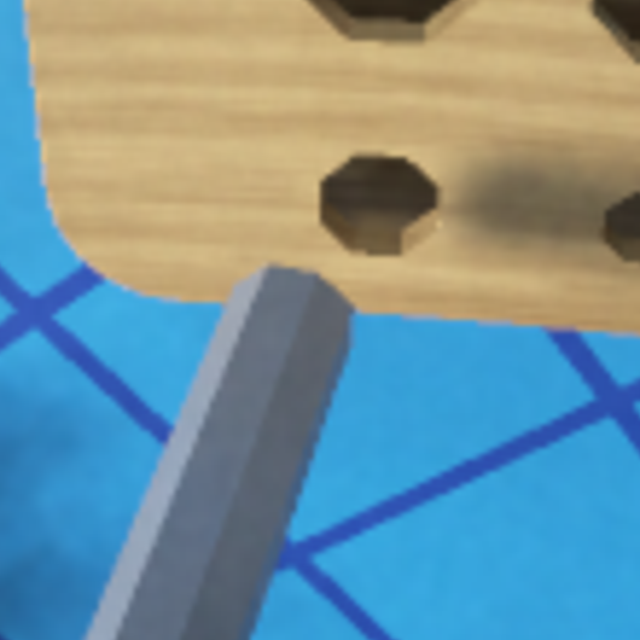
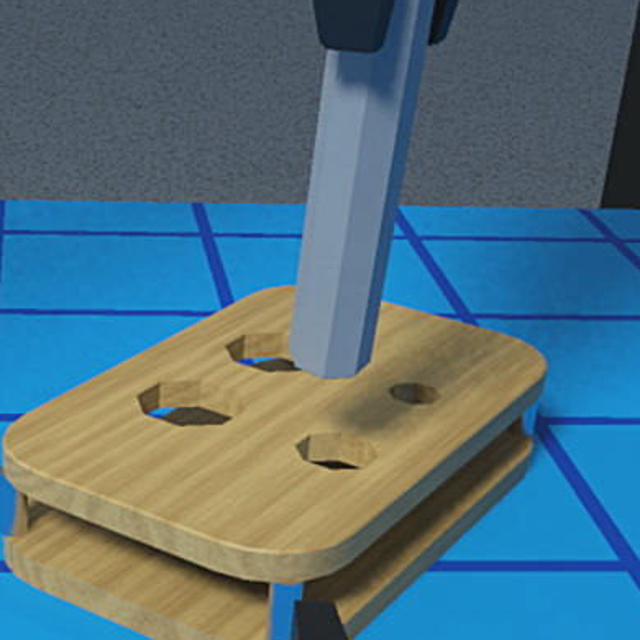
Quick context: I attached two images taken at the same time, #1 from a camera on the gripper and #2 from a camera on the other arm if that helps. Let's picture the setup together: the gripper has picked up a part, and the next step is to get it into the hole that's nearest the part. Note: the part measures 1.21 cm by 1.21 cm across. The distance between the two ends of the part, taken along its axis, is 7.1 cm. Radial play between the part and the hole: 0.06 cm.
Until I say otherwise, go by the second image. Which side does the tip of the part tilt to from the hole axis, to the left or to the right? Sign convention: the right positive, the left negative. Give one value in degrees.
-2.3
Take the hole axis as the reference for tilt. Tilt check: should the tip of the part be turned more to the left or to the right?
right
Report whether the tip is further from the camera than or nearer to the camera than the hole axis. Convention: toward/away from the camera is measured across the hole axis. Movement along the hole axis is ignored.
Nearer
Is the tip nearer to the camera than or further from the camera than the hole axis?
Nearer
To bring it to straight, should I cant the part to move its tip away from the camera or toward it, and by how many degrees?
Tip toward the camera, 11.8°
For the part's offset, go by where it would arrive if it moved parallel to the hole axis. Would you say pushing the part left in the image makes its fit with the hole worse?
Yes
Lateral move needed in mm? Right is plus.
3.0 mm
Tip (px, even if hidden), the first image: [296, 307]
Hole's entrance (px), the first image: [379, 206]
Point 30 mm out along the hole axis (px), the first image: [363, 377]
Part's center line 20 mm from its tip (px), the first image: [239, 454]
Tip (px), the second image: [328, 358]
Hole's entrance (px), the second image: [336, 450]
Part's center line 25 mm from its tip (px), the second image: [350, 219]
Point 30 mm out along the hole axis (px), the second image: [356, 281]
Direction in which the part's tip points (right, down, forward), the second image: [-0.04, 0.76, 0.65]
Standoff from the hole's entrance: 19.3 mm
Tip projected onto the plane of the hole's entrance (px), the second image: [316, 467]
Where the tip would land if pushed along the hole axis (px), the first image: [312, 204]
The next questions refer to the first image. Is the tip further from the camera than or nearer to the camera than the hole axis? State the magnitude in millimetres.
0.9 mm further
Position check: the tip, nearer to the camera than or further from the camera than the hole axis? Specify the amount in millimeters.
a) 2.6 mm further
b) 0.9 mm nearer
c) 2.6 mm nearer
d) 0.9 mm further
d
